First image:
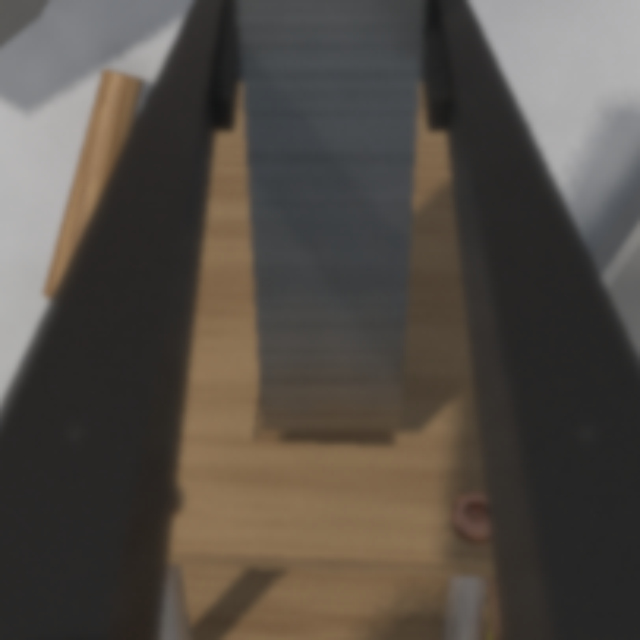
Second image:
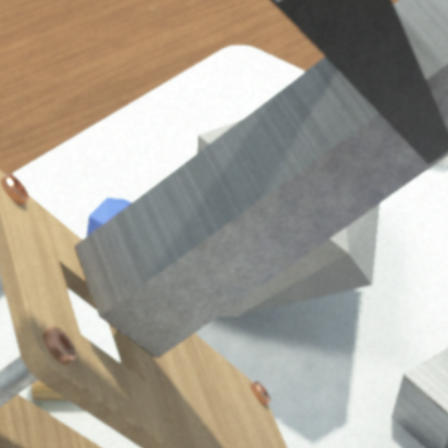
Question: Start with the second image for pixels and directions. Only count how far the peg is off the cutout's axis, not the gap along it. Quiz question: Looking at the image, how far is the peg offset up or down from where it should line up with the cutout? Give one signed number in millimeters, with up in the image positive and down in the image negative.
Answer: +1 mm
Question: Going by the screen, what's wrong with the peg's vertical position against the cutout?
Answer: It's high
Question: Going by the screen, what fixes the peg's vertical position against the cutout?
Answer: Bring it lower
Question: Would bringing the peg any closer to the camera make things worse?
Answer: Yes
